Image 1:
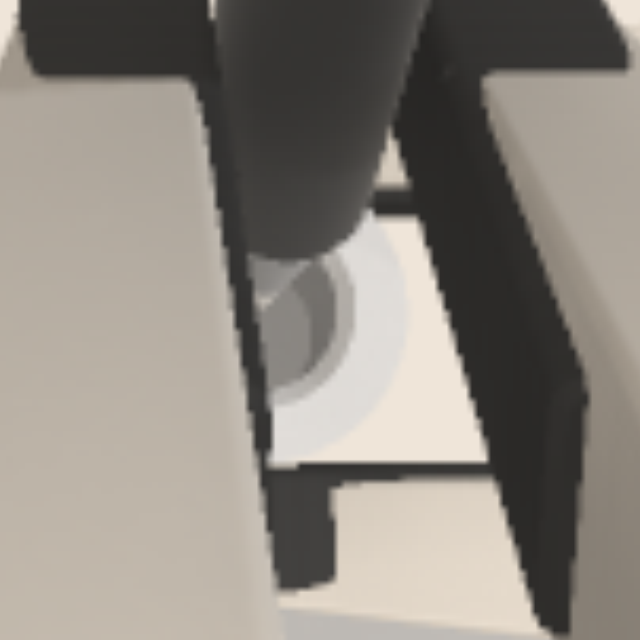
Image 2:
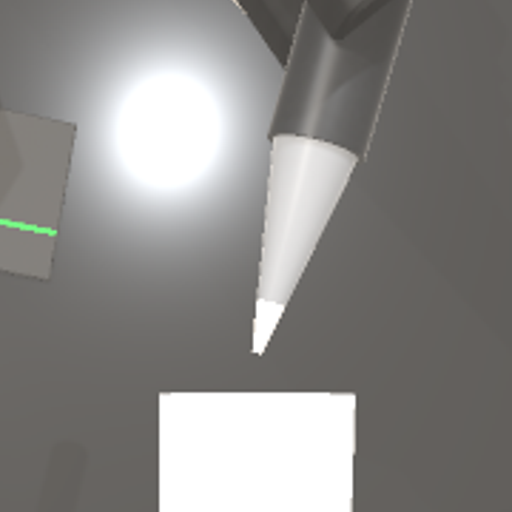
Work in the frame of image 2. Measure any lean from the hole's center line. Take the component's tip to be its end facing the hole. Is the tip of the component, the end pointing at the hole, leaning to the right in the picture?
No
